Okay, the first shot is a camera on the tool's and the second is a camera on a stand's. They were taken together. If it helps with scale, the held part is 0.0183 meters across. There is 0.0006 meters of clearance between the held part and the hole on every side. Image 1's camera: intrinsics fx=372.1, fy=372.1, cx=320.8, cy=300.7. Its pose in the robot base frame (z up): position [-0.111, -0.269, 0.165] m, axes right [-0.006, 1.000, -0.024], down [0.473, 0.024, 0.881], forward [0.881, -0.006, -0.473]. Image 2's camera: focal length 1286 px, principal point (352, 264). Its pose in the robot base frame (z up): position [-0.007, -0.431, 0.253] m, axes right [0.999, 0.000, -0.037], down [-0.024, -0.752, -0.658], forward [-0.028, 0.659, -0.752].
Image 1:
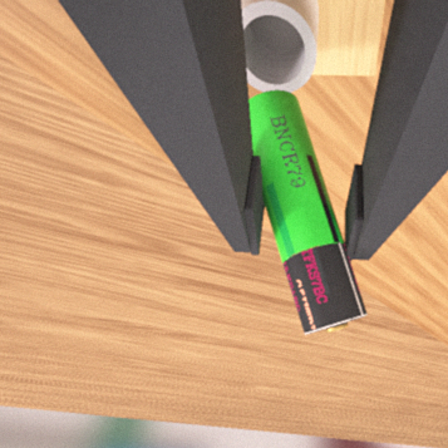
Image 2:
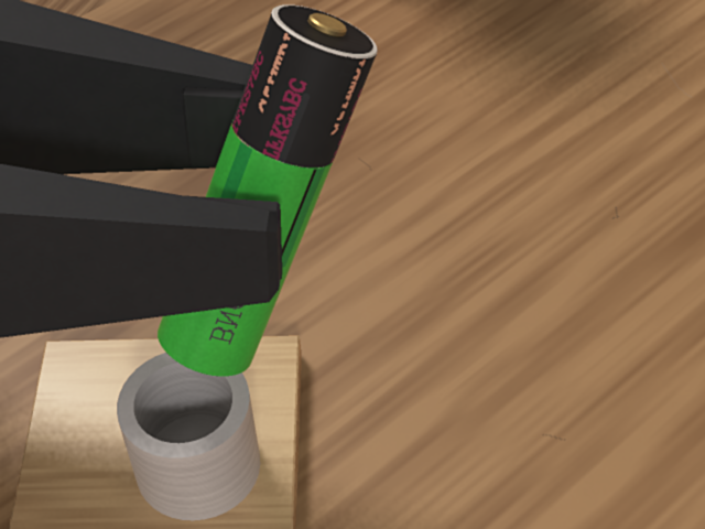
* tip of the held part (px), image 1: (268, 110)
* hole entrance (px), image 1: (273, 52)
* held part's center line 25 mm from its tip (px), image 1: (293, 191)
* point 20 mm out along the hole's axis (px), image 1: (266, 94)
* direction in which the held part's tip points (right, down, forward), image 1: [-0.30, -0.95, 0.07]
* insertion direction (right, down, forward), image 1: [0.02, -0.88, 0.47]
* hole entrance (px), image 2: (183, 401)
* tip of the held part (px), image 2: (204, 346)
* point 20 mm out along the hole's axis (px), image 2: (168, 338)
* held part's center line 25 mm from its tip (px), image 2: (247, 234)
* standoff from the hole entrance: 17.8 mm
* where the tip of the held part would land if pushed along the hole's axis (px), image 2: (215, 402)
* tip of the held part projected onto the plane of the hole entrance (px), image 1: (273, 74)
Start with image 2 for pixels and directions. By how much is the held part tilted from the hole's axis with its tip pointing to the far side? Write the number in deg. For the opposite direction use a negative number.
-14
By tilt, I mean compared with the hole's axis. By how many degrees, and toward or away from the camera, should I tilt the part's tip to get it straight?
14 degrees, away from the camera.
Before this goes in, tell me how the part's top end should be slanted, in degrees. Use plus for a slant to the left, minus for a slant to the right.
+27°
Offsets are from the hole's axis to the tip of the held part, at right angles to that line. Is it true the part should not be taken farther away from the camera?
No
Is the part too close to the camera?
Yes.
